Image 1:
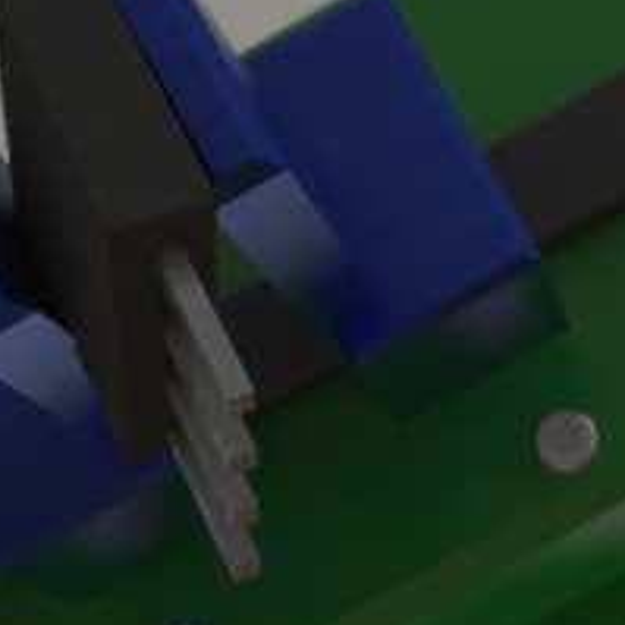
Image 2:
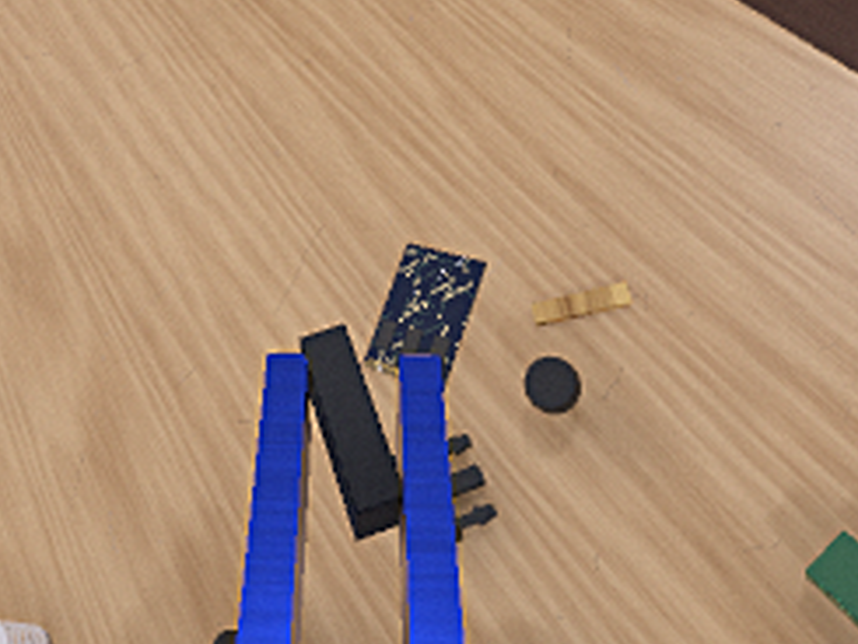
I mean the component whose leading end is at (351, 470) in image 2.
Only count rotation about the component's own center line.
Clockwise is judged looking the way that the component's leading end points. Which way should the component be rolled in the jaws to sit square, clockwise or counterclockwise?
clockwise
